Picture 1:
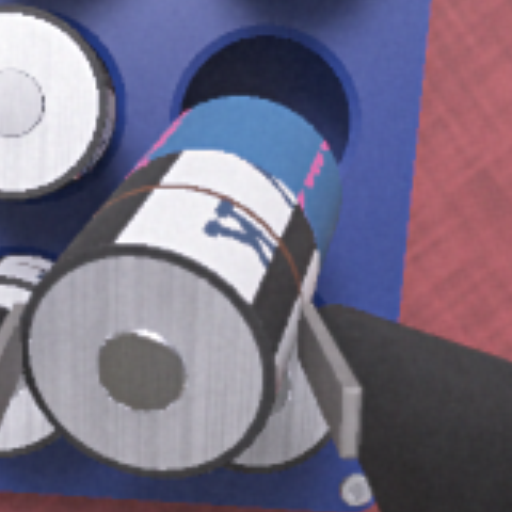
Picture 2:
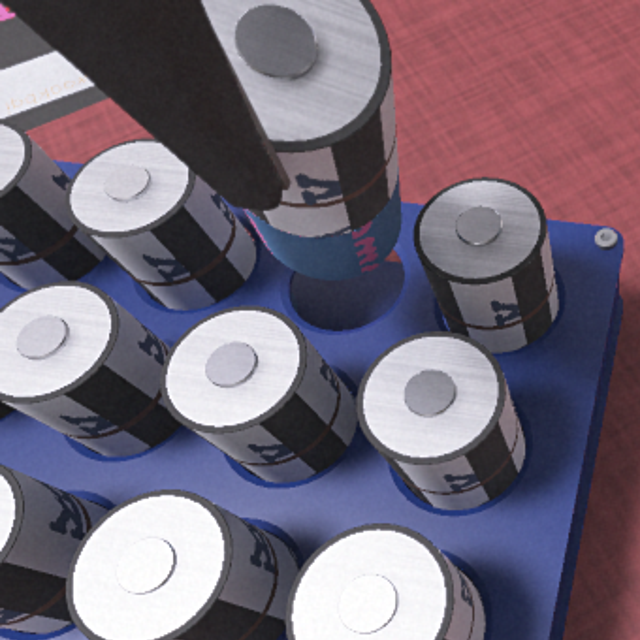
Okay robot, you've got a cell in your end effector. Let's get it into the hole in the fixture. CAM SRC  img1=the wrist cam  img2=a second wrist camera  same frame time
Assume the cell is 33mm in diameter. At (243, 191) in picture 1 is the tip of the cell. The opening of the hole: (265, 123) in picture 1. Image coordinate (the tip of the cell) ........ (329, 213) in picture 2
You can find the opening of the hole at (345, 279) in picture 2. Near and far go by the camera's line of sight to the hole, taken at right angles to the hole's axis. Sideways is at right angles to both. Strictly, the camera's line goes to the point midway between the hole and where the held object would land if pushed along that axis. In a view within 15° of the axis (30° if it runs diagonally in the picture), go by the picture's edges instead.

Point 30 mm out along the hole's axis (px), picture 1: (281, 121)
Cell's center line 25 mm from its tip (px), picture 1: (209, 251)
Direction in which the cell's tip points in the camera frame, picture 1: [0.26, -0.45, 0.85]
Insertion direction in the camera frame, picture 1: [0.00, -0.16, 0.99]
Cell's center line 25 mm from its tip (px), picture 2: (313, 161)
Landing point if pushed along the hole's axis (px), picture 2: (379, 301)
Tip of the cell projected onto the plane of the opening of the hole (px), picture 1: (230, 182)

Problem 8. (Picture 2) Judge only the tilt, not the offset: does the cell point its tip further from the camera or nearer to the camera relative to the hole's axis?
Further

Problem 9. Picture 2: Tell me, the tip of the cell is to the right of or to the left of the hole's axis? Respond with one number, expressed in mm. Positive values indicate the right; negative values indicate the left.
5.1

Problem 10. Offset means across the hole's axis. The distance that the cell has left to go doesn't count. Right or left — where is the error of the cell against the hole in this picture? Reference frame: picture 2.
Right

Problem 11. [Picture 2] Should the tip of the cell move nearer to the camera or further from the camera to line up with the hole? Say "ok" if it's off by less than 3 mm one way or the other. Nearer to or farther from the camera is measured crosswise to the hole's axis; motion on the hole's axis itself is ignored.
Further

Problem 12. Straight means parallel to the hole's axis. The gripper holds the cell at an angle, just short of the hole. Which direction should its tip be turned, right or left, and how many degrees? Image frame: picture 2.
Right, 5 degrees

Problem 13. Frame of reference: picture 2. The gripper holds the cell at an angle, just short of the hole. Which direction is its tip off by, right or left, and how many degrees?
Left, 5 degrees
